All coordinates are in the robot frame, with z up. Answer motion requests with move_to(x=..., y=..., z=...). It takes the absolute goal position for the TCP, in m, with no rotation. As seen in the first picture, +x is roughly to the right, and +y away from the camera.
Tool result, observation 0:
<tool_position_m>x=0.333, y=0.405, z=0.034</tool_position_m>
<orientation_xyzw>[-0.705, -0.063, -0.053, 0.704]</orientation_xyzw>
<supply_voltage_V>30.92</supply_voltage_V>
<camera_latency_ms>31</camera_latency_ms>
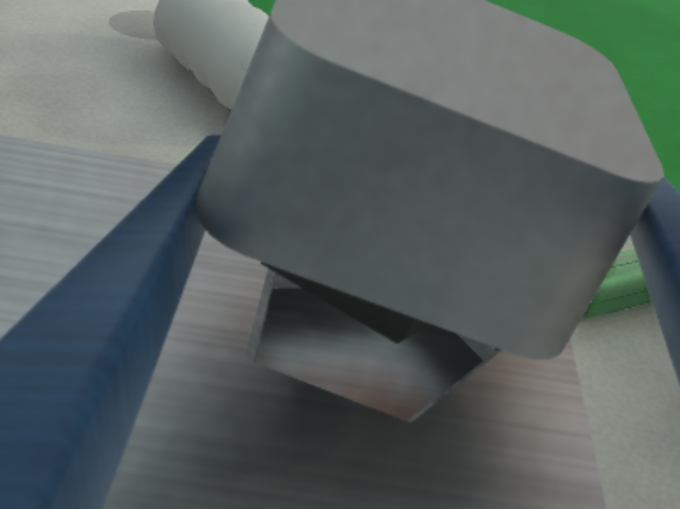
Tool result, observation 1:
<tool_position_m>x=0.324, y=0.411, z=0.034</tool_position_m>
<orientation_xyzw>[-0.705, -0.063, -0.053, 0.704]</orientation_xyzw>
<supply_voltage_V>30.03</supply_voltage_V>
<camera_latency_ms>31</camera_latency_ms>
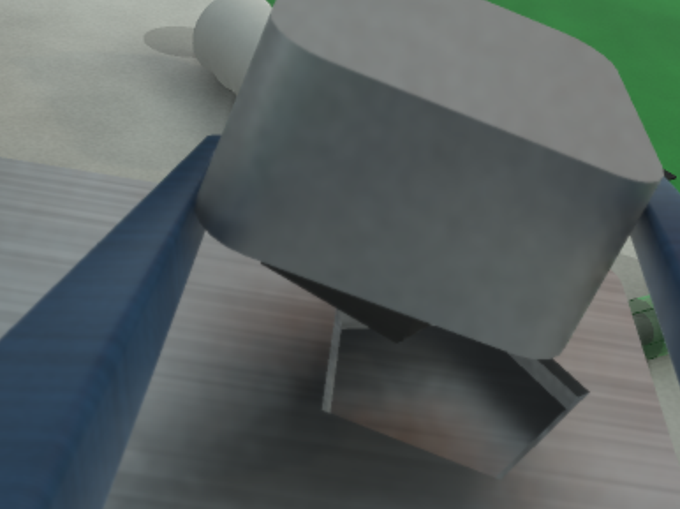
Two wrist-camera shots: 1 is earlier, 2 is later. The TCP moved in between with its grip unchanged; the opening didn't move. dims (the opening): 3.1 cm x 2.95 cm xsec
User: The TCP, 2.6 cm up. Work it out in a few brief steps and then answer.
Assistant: Now at x=0.324, y=0.411, z=0.034
Move by x=0.000, y=0.000, z=0.026
x: 0.324 + 0.000 = 0.324
y: 0.411 + 0.000 = 0.411
z: 0.034 + 0.026 = 0.060
Answer: move_to(x=0.324, y=0.411, z=0.060)
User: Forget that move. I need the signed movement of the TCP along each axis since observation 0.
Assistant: x=-0.009, y=0.006, z=0.000
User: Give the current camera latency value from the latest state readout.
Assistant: 31 ms
